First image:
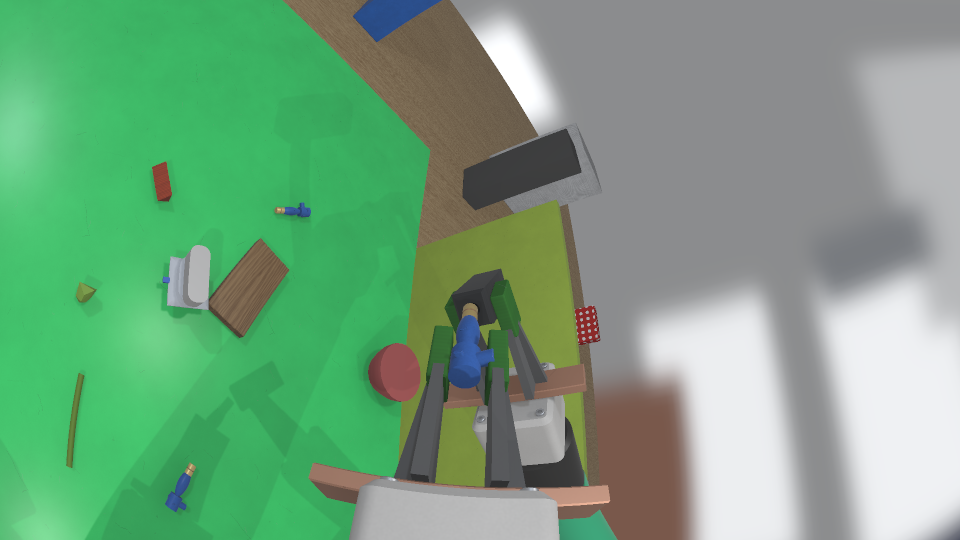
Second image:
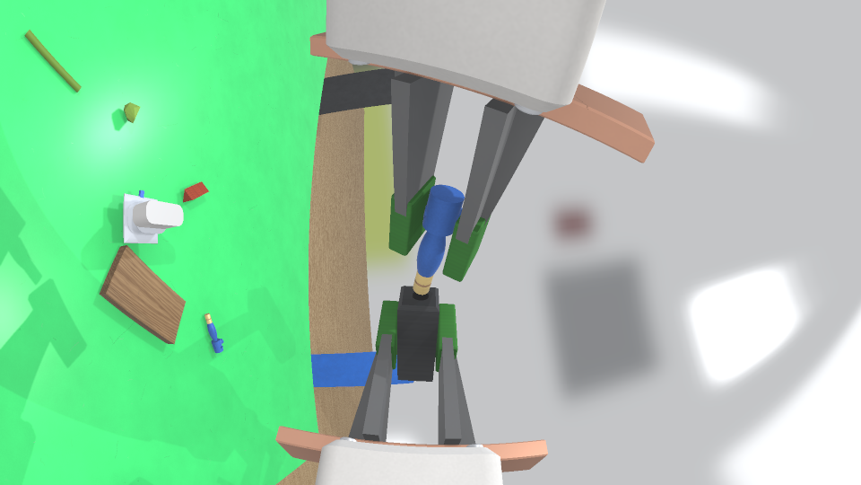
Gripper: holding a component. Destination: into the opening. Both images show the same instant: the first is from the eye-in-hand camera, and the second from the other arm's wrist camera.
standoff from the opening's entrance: 2.5 mm
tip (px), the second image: (420, 288)
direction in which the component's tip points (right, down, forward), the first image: [0.02, -0.42, 0.91]
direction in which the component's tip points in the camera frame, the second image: [-0.21, 0.77, 0.61]
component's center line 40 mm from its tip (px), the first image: (465, 366)
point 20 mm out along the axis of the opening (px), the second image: (422, 252)
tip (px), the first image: (470, 309)
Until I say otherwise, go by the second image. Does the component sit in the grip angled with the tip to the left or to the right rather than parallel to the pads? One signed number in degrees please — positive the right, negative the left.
0.0
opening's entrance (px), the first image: (472, 309)
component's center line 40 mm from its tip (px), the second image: (443, 208)
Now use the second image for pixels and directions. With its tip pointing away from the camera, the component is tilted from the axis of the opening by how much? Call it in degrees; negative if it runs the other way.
+15.3
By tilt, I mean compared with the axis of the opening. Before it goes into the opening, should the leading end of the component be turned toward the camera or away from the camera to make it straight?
toward
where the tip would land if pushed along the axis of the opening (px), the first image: (471, 307)
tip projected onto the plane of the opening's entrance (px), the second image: (420, 294)
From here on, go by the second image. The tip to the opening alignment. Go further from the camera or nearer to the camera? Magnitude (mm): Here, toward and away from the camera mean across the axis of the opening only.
nearer, 1.2 mm
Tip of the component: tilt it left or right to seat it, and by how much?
Right by 8.8°
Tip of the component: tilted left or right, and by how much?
Left by 8.8°
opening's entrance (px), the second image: (420, 295)
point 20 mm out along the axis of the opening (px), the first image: (459, 325)
